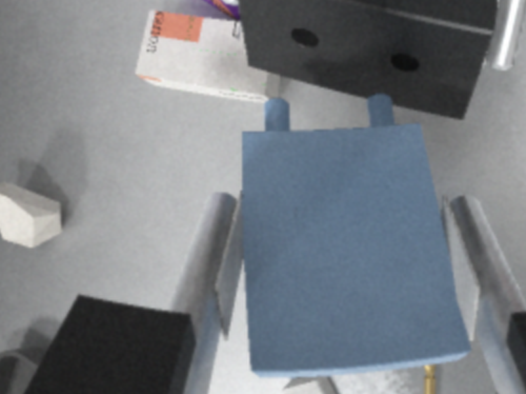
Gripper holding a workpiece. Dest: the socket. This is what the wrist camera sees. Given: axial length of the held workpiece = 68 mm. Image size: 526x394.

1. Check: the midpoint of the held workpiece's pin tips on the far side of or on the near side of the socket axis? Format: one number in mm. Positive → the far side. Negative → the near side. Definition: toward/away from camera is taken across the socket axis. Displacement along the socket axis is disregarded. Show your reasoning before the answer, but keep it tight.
Leading end at [327, 101], socket at [353, 51]
Gap along the axis ≈ 10.1 mm
Pushed straight in, it lands at [338, 70]
Its miss has a component of 23.1 px to the far side
Scale that way ≈ 2.14 px/mm
Offset = 23.1 / 2.14 = 10.8 mm
Answer: 10.8
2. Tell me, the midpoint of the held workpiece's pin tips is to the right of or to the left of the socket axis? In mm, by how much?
Left, 2.0 mm
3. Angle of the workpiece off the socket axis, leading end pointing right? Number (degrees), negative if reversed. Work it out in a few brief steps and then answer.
Leading end at [327, 101]
50 mm back along its center line: [350, 293]
If it were straight, that would be at [262, 283]
The difference has a component of 85.5 px right
At about 4.88 px/mm, that's 85.5 / 4.88 = 17.5 mm
Its back end leans asin(17.5 / 50) = 20° that way, so its leading end points left
Answer: -20
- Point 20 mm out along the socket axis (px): [330, 117]
